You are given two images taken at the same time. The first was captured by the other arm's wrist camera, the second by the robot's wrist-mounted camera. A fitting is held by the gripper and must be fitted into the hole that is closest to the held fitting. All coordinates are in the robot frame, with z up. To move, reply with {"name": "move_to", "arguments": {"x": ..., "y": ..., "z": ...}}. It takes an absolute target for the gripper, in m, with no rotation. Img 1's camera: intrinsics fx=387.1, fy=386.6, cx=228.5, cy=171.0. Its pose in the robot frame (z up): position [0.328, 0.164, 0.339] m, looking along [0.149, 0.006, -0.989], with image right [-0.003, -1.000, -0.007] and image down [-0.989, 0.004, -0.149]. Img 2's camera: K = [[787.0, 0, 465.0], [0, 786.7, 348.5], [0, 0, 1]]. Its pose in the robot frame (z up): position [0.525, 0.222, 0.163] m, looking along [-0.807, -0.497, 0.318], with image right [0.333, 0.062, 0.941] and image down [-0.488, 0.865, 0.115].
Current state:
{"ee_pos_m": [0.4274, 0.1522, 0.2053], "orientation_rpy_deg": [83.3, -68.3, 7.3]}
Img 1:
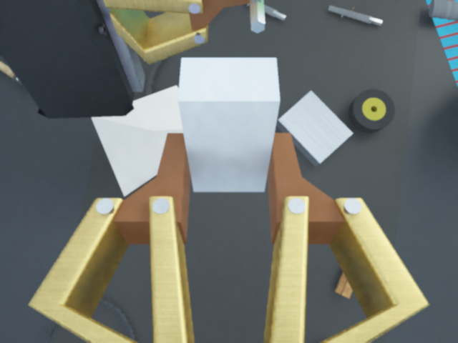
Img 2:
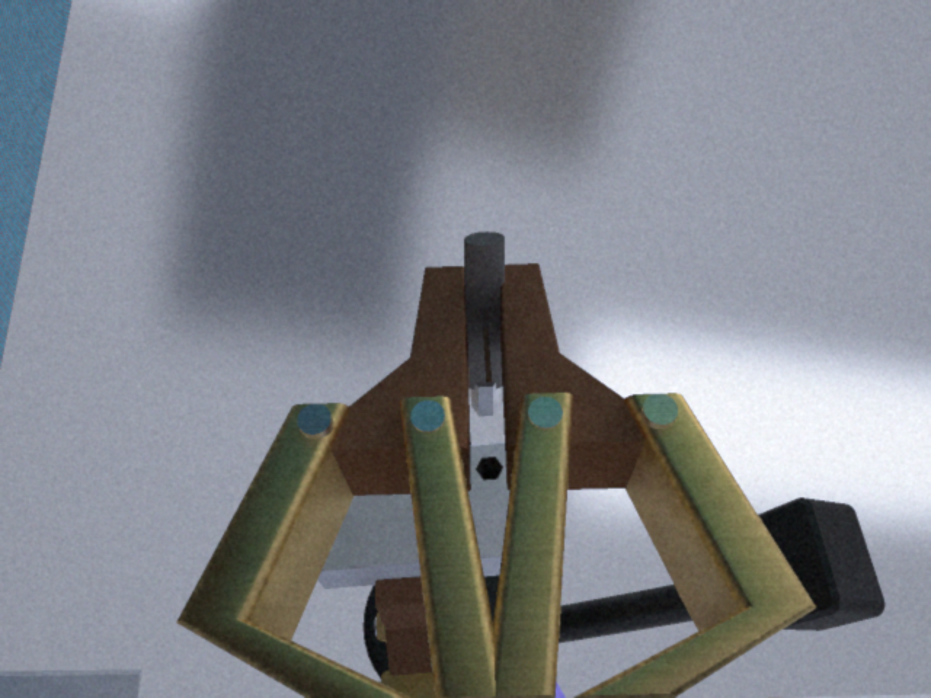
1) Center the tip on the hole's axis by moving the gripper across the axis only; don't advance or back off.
{"name": "move_to", "arguments": {"x": 0.4275, "y": 0.1551, "z": 0.2056}}
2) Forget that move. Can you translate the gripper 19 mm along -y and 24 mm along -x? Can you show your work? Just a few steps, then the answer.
Now at [0.4274, 0.1522, 0.2053]
Move by [-0.0240, -0.0190, 0.0000]
x: 0.4274 - 0.0240 = 0.4034
y: 0.1522 - 0.0190 = 0.1332
z: 0.2053 + 0.0000 = 0.2053
Final answer: {"name": "move_to", "arguments": {"x": 0.4034, "y": 0.1332, "z": 0.2053}}
